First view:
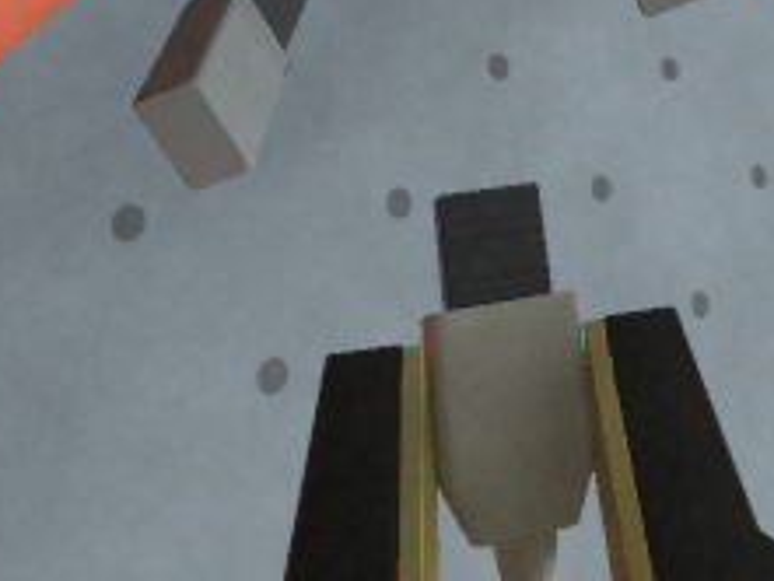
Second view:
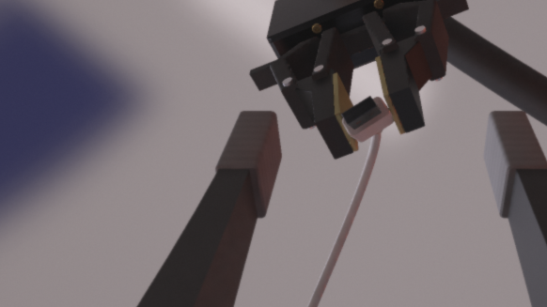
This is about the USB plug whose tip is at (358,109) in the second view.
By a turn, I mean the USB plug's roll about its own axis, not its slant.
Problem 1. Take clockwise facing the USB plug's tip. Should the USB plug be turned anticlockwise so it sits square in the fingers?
No
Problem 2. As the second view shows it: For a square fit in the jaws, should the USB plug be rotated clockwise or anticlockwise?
Clockwise
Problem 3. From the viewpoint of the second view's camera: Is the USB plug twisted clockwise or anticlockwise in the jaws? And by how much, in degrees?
Anticlockwise, 12°
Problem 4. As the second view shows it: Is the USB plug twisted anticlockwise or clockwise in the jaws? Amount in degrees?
Anticlockwise, 12°
